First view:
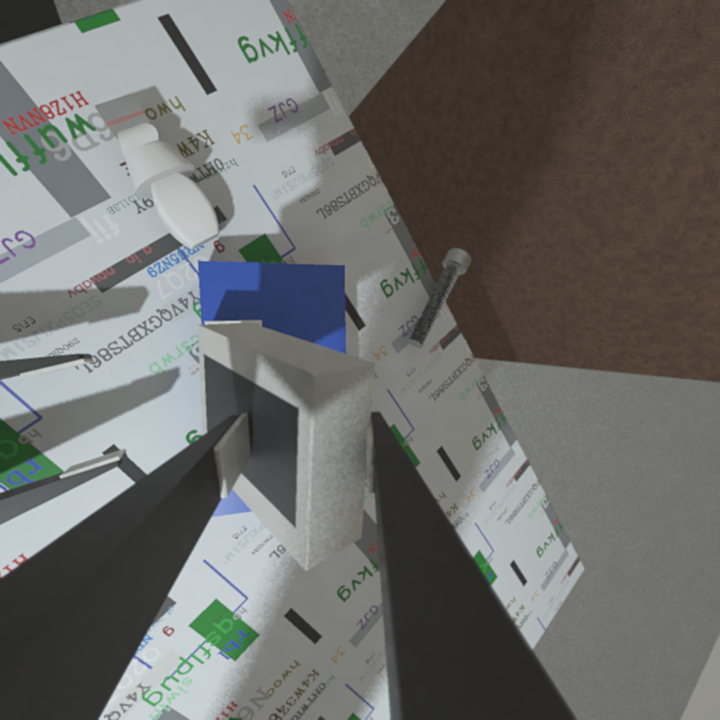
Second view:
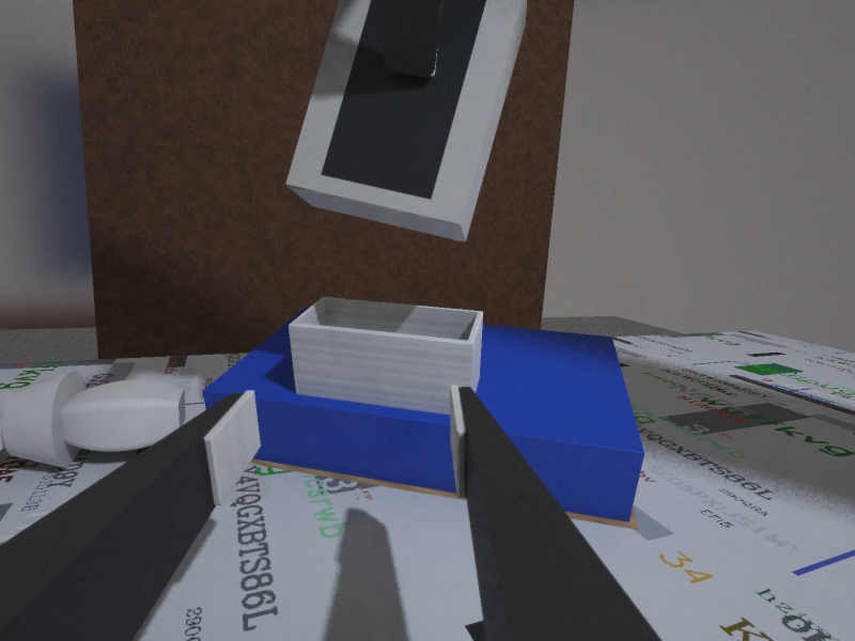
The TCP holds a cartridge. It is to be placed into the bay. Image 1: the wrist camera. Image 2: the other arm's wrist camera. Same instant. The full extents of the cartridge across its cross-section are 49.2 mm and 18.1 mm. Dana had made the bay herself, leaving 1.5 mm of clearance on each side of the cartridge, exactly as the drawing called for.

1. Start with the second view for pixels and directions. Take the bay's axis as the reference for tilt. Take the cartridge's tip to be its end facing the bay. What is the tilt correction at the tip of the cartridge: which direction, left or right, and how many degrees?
Right, 17°
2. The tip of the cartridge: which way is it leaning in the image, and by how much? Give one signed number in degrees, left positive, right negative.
17°
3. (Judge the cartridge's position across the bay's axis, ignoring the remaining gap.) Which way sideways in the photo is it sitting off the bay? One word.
left
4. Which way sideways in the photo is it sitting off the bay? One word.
left
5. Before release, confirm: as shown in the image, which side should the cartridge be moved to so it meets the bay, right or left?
Right
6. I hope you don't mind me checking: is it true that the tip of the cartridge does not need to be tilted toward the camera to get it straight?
Yes
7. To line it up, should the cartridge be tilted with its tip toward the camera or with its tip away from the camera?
Tilt it 24° with its tip away from the camera.
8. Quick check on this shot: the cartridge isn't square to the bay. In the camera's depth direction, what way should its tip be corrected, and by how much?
Away from the camera, 24°
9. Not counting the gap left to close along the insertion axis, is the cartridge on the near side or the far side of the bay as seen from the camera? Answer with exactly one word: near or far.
near
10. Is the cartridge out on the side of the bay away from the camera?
No
